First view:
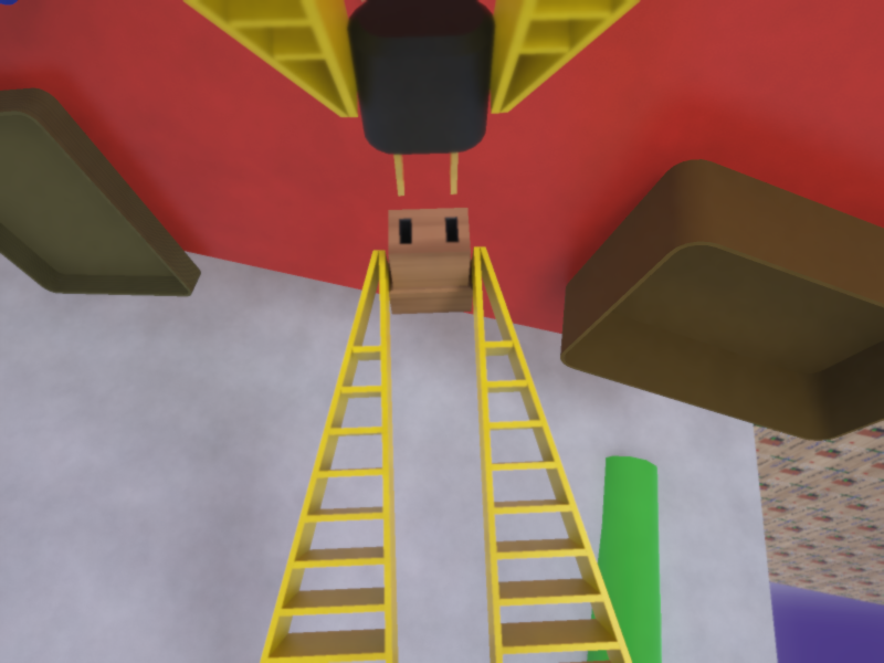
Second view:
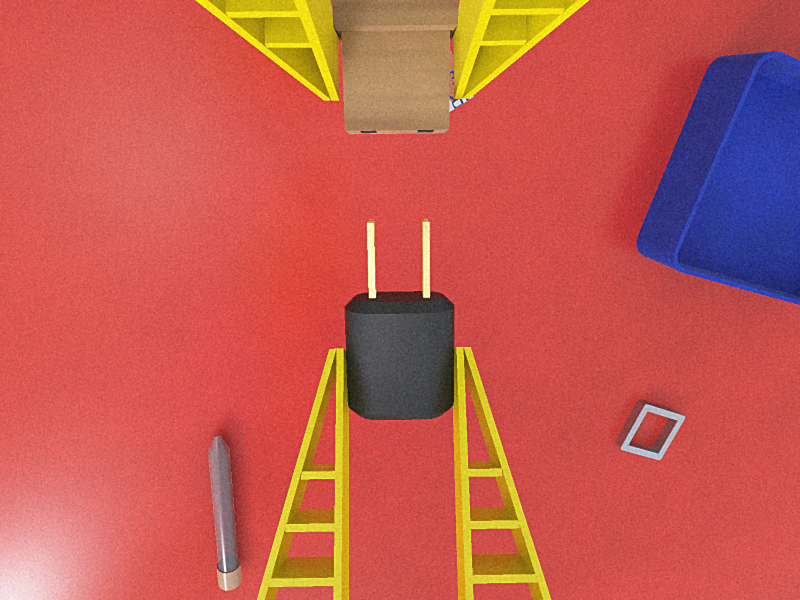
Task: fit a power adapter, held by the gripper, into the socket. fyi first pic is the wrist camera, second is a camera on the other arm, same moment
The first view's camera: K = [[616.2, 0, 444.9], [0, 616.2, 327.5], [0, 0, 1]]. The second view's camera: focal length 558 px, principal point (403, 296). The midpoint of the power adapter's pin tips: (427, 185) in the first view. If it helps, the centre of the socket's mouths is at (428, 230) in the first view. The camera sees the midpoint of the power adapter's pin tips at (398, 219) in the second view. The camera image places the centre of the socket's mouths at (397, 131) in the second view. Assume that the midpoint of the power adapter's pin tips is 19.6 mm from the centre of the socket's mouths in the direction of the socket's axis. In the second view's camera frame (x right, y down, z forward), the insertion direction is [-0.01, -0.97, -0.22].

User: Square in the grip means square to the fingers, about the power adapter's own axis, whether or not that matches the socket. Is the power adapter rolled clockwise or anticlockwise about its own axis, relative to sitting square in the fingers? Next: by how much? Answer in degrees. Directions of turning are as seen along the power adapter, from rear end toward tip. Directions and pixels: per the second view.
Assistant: 0 deg

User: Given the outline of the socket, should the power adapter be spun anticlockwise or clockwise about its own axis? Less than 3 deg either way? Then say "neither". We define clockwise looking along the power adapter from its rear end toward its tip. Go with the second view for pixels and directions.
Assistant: neither
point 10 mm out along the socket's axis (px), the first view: (427, 208)
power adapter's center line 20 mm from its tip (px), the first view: (425, 127)
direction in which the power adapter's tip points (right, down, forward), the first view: [0.00, 0.42, 0.91]
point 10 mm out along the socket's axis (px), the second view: (397, 177)
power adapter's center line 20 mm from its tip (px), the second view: (399, 303)
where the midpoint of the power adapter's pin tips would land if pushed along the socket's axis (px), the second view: (397, 131)
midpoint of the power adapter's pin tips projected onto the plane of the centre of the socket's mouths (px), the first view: (428, 230)

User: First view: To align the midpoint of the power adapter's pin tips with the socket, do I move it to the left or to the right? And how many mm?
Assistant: 0.0 mm

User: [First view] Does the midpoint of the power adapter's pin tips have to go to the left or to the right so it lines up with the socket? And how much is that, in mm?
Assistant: 0.0 mm
